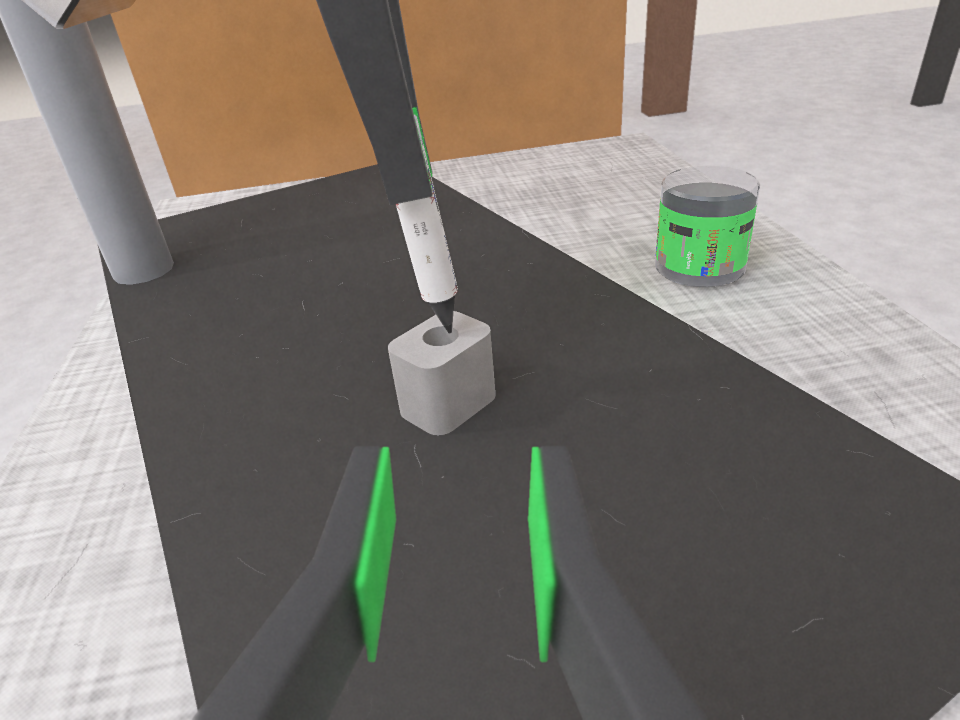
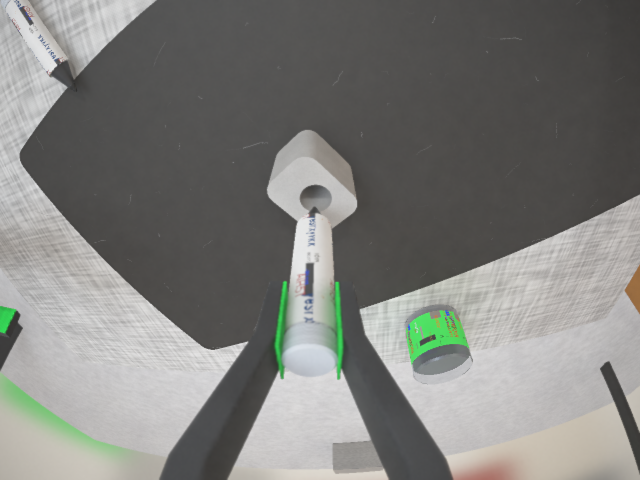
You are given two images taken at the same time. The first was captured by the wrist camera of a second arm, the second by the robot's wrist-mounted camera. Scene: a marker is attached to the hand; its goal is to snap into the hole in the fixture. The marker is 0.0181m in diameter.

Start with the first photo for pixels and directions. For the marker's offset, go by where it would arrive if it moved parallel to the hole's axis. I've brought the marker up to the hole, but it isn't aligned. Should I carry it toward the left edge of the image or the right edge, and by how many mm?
The left edge, 5 mm
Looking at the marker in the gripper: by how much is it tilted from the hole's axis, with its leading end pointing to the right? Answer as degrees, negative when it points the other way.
6
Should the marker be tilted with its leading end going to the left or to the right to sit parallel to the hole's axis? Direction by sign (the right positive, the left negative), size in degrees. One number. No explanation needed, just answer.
-6
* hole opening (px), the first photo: [440, 335]
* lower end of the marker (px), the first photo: [450, 332]
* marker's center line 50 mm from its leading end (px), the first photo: [426, 242]
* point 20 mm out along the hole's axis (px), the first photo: [435, 301]
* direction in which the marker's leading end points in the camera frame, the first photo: [0.19, 0.80, 0.57]
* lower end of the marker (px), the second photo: [314, 207]
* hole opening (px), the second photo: [315, 198]
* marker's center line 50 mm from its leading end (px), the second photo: [312, 259]
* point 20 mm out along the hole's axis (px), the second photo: [315, 218]
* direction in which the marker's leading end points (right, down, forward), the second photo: [0.00, -0.54, 0.84]
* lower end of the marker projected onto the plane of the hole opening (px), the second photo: [314, 206]
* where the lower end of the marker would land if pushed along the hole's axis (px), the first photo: [450, 335]
